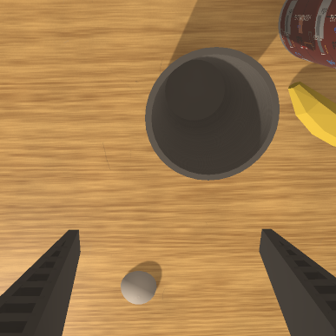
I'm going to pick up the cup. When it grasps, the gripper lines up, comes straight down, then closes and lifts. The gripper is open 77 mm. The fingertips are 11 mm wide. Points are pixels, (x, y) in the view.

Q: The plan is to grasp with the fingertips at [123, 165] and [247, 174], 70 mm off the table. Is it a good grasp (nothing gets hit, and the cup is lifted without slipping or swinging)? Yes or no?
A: No
